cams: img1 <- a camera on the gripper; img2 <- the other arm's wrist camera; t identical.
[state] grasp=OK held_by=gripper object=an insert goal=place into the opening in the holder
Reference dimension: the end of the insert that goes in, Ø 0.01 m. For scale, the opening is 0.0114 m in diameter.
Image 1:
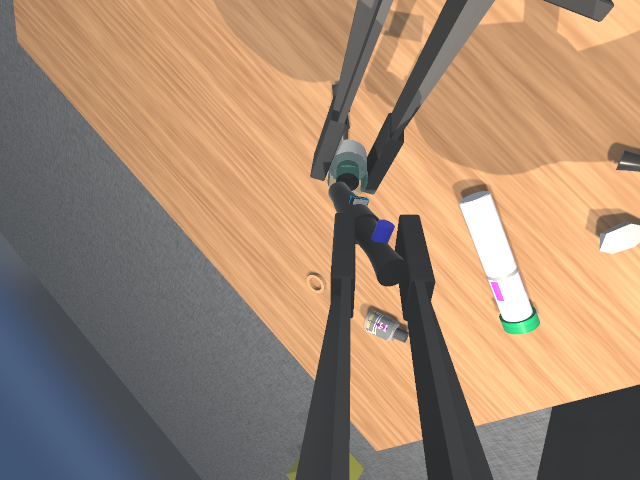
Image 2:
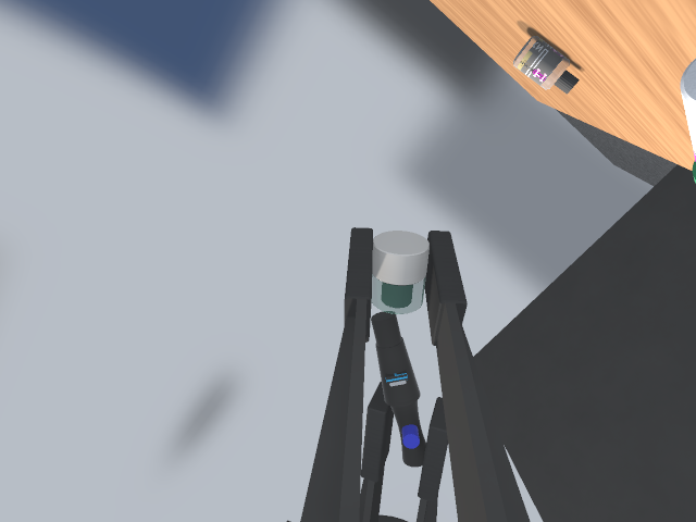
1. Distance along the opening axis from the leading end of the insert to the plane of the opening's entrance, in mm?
8.0 mm
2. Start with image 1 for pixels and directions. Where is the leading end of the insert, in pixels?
x=337, y=190
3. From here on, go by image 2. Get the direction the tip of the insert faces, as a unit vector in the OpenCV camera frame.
[-0.24, -0.95, -0.22]
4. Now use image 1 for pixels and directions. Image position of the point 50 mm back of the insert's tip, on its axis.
x=377, y=249
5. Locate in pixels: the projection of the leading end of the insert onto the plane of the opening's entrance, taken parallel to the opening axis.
x=338, y=180
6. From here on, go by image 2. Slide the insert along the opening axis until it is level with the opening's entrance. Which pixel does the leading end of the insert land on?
x=384, y=298
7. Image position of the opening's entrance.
x=396, y=299
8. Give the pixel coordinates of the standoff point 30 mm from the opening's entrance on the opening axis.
x=391, y=360
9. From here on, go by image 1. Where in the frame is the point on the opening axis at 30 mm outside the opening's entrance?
x=346, y=223
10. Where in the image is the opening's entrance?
x=347, y=182
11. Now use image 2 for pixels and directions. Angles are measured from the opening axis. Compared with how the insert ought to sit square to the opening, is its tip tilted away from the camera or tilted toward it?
Away from the camera
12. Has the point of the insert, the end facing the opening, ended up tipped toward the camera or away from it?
Away from it
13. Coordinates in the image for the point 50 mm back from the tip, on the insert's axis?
x=409, y=427
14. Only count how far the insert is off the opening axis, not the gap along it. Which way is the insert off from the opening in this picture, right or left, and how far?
Left, 4.6 mm
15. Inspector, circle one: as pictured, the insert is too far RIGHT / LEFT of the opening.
Left
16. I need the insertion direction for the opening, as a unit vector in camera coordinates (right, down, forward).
[0.01, -0.87, -0.49]
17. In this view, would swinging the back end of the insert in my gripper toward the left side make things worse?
No
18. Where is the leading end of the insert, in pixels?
x=383, y=315
